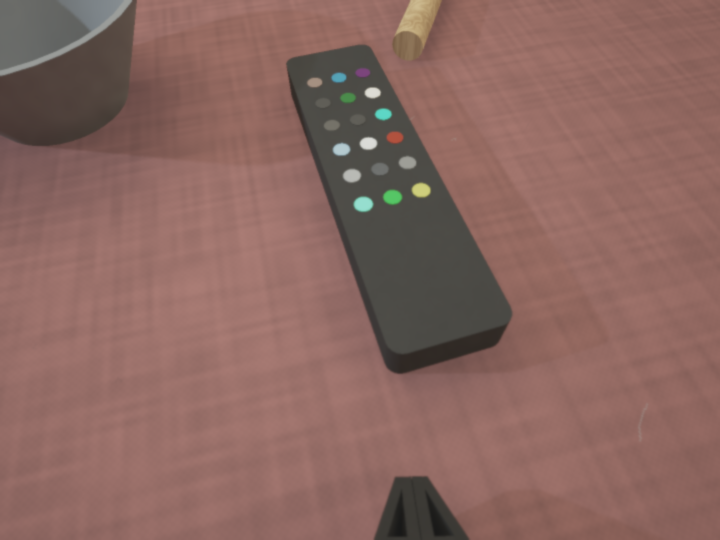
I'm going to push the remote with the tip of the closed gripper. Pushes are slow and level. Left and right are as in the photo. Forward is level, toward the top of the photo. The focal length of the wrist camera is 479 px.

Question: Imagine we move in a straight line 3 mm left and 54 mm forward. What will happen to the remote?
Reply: It slides along with almost no turn.

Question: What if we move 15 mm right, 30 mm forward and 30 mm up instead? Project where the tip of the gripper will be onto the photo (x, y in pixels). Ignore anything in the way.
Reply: (467, 357)
